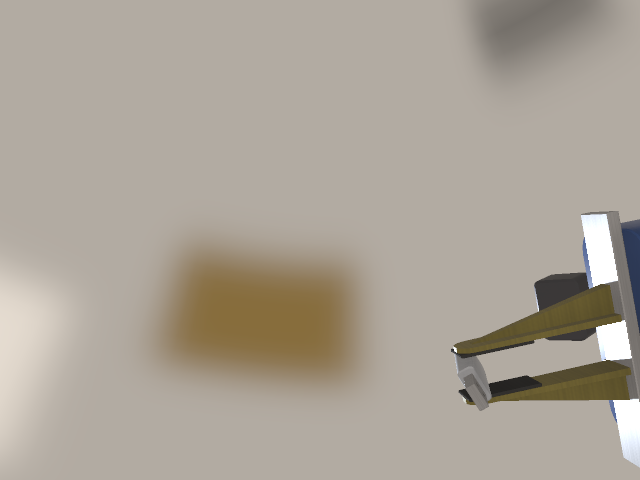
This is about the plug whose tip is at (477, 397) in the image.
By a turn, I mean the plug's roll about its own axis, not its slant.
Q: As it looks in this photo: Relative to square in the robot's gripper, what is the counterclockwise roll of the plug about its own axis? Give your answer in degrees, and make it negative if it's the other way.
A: 21.7

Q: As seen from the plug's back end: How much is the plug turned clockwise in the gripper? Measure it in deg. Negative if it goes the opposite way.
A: 21.7

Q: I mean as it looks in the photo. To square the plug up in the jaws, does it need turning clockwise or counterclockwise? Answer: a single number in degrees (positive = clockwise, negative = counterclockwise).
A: 21.7

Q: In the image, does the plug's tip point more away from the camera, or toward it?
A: toward
